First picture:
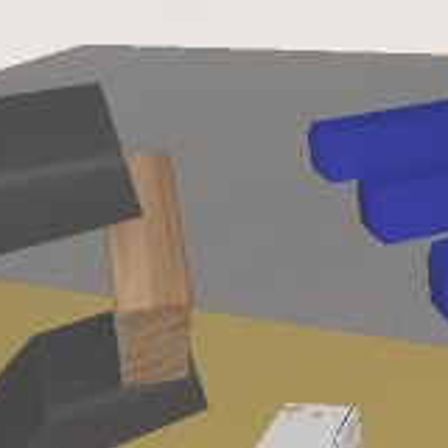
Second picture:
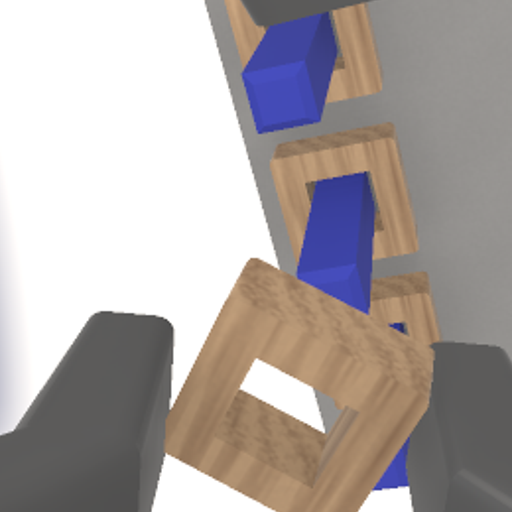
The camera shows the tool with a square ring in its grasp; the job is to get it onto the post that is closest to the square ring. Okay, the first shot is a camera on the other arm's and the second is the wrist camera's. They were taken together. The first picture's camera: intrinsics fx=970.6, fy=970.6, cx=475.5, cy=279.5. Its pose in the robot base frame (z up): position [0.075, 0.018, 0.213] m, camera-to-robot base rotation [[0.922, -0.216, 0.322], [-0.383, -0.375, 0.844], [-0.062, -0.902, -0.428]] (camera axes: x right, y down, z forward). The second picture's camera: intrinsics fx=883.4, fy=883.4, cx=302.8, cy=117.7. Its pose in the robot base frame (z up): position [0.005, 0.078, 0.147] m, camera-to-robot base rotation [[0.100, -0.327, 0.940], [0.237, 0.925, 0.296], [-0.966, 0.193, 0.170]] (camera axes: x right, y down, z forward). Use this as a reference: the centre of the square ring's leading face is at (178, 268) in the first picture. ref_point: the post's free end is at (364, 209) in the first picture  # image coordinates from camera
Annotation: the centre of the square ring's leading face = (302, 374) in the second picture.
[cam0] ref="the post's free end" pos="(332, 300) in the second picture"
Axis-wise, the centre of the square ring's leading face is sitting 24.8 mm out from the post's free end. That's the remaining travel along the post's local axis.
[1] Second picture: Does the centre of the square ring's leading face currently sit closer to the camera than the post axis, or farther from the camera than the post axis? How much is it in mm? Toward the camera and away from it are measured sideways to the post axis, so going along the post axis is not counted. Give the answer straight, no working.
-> Closer, 6.0 mm
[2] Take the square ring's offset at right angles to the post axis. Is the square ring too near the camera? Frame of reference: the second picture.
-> Yes
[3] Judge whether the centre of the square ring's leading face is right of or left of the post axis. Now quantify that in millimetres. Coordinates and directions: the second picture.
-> Left, 2.1 mm
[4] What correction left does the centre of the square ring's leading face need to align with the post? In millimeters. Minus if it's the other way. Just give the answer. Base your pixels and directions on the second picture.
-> -2.1
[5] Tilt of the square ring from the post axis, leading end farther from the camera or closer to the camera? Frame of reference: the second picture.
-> Closer
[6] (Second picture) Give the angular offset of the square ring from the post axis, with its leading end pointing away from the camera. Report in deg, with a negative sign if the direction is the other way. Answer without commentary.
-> -3
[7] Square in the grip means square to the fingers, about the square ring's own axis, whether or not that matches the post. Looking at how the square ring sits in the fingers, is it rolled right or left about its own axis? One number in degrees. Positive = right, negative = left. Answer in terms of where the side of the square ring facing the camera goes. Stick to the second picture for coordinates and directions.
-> +19
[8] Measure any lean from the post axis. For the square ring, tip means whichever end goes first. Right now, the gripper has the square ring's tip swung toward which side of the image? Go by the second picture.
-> Right
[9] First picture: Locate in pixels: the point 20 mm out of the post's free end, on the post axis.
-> (210, 240)
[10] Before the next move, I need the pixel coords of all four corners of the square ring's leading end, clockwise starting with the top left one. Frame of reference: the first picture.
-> (168, 148), (193, 303), (188, 380), (166, 240)
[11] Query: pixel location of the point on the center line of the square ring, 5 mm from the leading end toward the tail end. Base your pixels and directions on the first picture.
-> (134, 272)
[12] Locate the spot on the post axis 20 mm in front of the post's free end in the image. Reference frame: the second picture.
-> (319, 397)
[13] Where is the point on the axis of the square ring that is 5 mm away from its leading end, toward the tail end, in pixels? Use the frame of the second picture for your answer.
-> (291, 407)
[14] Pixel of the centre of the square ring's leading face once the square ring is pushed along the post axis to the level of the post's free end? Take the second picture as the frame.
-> (322, 257)
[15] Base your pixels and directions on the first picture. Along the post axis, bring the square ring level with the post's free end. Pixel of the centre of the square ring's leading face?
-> (378, 226)
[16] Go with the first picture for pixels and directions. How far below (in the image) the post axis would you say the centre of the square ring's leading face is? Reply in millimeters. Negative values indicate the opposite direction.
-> +2.5
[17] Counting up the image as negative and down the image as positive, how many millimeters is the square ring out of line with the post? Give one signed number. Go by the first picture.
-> +2.5 mm
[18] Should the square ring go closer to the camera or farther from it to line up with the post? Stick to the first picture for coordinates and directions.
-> Farther
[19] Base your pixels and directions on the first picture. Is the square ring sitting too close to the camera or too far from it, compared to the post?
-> Too close
